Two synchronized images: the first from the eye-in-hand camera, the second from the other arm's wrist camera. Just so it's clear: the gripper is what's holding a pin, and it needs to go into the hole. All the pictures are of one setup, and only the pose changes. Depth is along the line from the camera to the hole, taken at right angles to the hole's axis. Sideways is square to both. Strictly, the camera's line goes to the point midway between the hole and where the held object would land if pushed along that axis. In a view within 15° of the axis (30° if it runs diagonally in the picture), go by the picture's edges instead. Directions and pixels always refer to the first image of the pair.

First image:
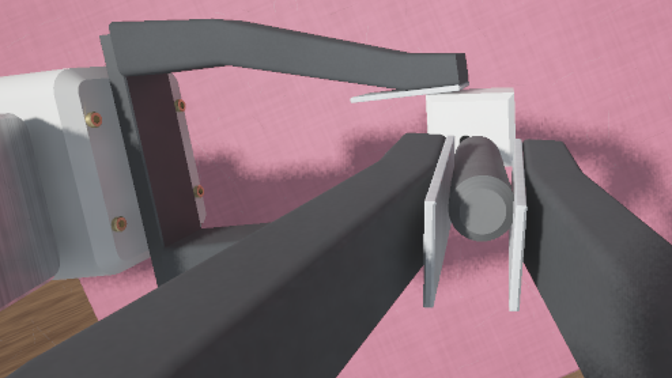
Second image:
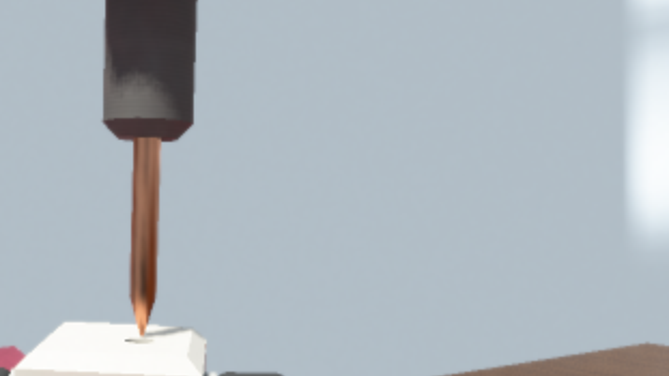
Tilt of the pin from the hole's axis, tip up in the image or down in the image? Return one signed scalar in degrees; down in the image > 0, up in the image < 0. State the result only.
1

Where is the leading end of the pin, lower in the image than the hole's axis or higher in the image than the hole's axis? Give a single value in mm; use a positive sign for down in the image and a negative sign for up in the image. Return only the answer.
0

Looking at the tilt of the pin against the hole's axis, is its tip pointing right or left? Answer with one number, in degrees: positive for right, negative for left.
-4
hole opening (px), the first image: (465, 141)
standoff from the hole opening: 0 mm

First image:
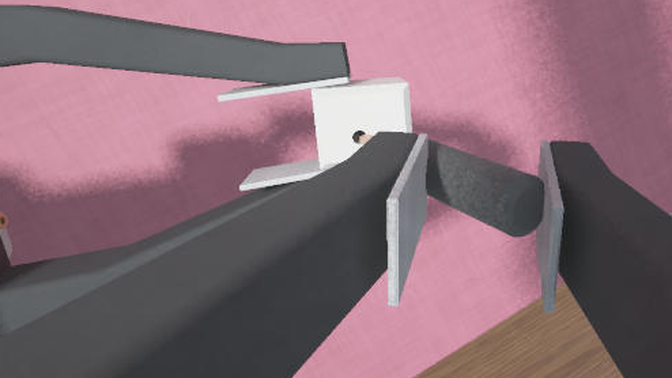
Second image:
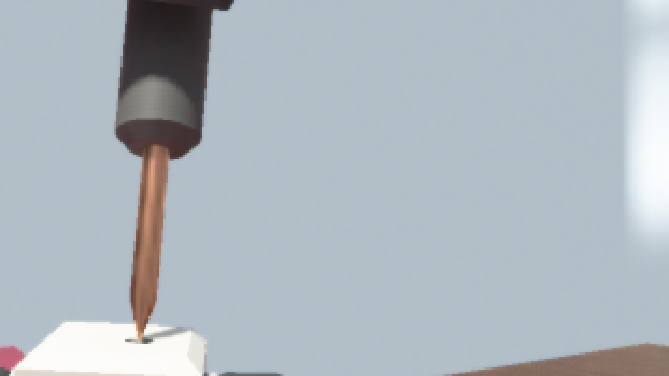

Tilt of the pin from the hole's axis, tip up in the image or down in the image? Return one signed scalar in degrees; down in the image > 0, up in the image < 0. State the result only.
-1

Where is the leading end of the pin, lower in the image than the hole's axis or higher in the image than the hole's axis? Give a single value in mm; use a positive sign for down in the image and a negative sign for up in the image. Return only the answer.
0

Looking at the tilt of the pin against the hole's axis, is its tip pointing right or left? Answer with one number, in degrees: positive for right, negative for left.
-19
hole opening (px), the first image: (359, 137)
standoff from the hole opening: 0 mm

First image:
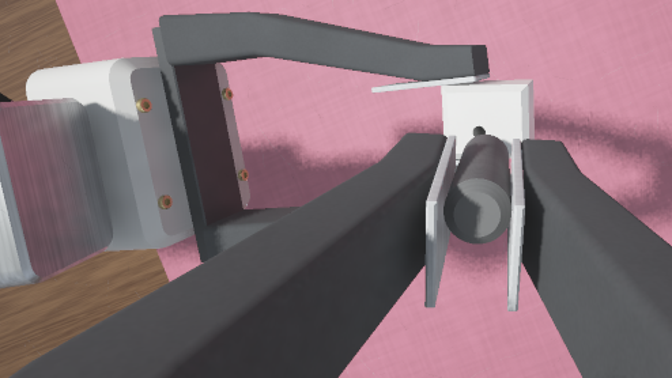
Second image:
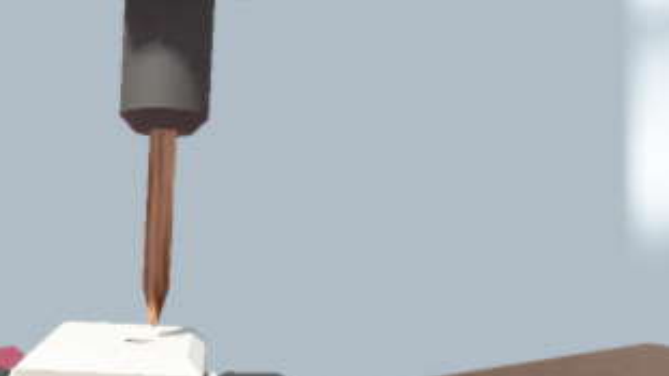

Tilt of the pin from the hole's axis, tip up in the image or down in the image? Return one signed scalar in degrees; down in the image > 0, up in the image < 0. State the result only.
0

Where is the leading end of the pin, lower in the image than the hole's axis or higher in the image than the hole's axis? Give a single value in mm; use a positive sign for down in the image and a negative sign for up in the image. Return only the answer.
2

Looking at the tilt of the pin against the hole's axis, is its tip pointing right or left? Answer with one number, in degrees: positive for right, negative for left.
-7
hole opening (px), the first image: (479, 132)
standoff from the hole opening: 1 mm

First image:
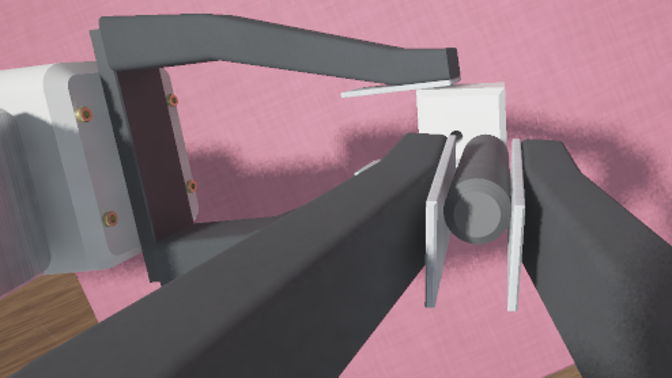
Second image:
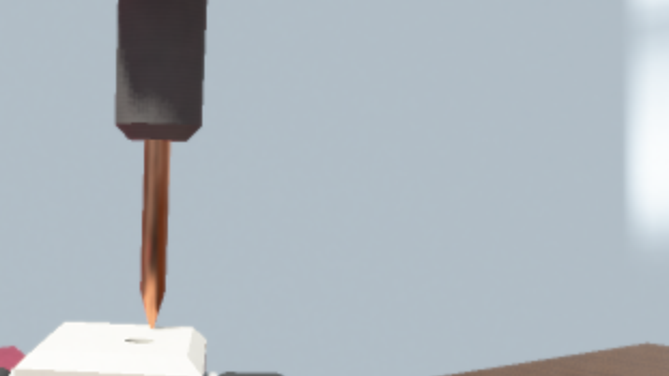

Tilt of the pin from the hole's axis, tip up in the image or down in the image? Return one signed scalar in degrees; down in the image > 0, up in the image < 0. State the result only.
0

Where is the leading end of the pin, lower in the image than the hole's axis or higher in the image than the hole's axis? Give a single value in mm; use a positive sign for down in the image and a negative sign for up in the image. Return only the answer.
1

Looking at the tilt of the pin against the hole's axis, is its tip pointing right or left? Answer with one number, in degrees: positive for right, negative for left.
0
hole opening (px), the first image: (456, 136)
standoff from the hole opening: 0 mm

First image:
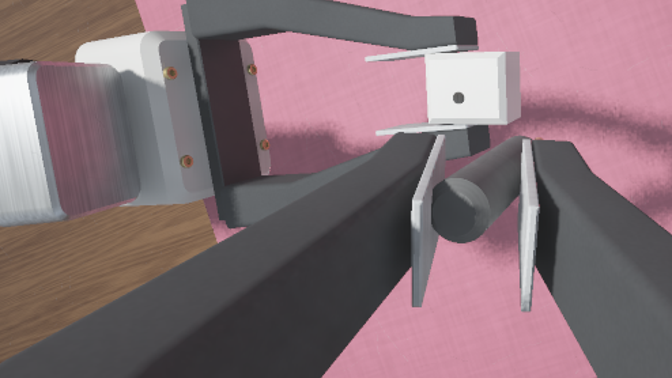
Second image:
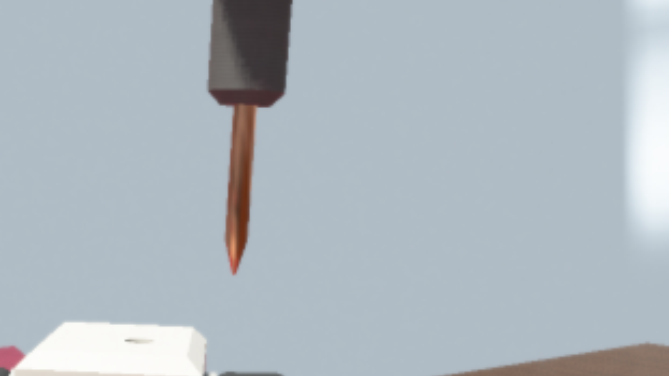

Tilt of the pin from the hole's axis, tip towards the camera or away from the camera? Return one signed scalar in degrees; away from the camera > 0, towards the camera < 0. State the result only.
-1

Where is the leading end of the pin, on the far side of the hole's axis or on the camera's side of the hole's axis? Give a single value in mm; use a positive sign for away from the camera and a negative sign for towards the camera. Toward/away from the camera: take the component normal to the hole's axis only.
-22

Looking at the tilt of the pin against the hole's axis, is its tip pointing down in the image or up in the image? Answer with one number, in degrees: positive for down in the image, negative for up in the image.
0
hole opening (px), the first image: (458, 98)
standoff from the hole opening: 7 mm
